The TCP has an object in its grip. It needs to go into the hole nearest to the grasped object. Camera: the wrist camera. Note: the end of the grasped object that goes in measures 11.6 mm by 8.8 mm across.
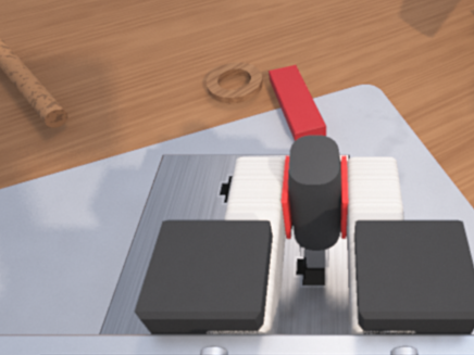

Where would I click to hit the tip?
x=318, y=250
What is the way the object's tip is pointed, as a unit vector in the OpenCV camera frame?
[0.00, 0.71, 0.70]
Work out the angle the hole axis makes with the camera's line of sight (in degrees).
26
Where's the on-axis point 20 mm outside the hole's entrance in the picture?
x=312, y=234
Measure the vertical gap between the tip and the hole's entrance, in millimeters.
8
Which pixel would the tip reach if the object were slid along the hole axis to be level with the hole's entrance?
x=319, y=262
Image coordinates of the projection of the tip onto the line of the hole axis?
x=313, y=255
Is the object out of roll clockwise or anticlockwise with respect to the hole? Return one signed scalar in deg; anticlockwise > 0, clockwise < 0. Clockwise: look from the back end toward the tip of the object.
0
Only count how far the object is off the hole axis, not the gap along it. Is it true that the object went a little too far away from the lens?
Yes
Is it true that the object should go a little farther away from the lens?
No
